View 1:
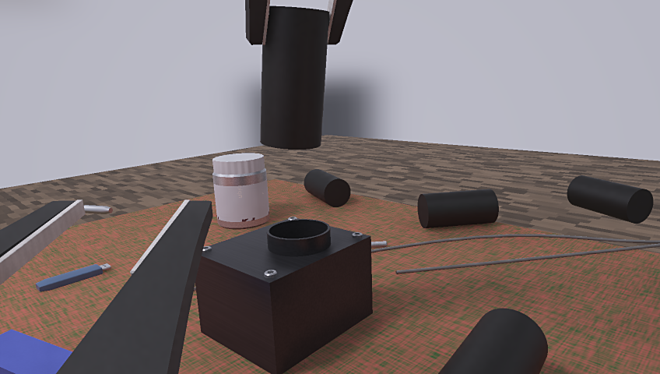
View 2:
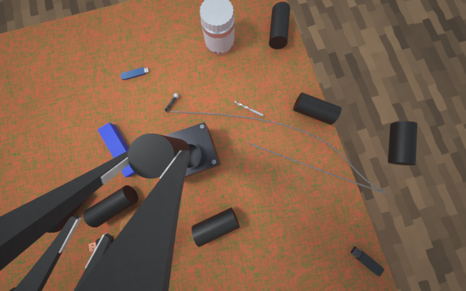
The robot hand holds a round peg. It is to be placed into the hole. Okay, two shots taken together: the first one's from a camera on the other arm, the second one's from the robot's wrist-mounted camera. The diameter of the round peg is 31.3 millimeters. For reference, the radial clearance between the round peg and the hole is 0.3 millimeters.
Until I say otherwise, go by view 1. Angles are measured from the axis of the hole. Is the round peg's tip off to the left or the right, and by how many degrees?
The left, 6°
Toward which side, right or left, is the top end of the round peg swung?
right
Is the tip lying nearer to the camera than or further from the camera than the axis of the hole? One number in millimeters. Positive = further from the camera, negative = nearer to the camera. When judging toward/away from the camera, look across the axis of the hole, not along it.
-1
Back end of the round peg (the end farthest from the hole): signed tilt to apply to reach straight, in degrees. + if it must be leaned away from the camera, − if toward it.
5°
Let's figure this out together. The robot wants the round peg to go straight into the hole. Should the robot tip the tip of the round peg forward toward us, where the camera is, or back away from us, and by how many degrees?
Forward toward us, 5 degrees.
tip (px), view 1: (290, 142)
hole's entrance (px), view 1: (298, 228)
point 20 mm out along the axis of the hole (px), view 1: (296, 192)
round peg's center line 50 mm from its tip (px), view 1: (295, 41)
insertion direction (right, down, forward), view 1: [0.04, 0.97, 0.23]
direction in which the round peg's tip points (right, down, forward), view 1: [-0.07, 0.95, 0.30]
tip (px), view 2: (176, 153)
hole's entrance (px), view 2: (188, 155)
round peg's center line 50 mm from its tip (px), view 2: (158, 155)
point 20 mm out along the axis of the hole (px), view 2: (184, 154)
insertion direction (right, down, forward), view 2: [0.00, 0.13, 0.99]
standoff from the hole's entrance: 47 mm
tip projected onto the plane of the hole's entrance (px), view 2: (187, 156)
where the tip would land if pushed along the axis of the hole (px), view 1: (296, 229)
